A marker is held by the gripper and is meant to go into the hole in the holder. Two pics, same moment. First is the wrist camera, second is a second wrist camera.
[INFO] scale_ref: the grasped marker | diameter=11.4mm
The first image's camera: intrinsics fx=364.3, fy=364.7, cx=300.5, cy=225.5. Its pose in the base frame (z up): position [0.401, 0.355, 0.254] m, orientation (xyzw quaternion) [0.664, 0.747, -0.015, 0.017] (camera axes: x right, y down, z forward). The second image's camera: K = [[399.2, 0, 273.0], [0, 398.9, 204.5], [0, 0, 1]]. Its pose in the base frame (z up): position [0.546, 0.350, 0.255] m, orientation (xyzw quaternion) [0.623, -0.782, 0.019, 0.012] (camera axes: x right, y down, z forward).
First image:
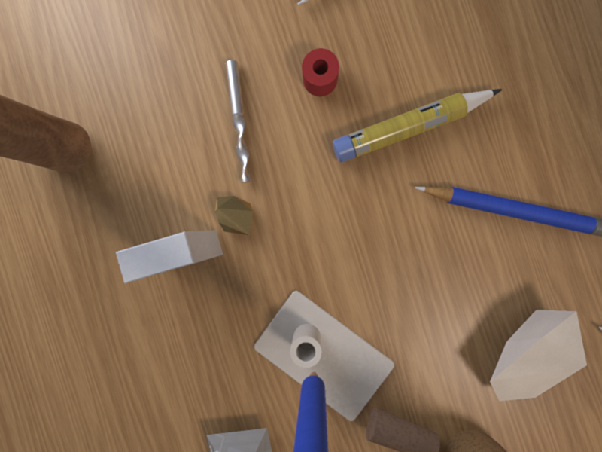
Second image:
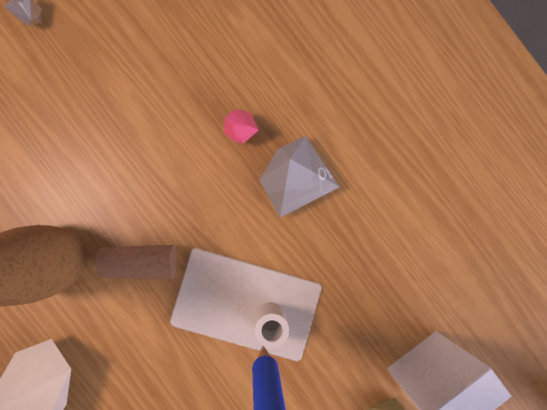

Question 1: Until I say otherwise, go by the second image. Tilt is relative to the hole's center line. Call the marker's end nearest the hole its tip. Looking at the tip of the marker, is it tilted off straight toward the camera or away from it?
Toward
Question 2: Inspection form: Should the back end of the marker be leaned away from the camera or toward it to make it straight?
The back end should be leaned 4° toward the camera.
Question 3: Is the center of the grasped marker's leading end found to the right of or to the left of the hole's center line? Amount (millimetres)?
5.4 mm left
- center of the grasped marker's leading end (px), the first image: x=313, y=371
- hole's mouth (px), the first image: x=305, y=352
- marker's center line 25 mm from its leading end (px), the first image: x=313, y=388
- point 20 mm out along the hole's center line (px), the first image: x=304, y=364
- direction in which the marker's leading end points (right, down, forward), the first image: [0.05, 0.07, 1.00]
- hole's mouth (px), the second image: x=271, y=331
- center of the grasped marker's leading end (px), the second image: x=263, y=346
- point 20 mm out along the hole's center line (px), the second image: x=273, y=342
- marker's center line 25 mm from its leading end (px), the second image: x=265, y=369
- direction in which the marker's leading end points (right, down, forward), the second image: [-0.07, -0.05, 1.00]
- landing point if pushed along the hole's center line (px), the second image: x=262, y=331
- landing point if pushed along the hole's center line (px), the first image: x=314, y=354
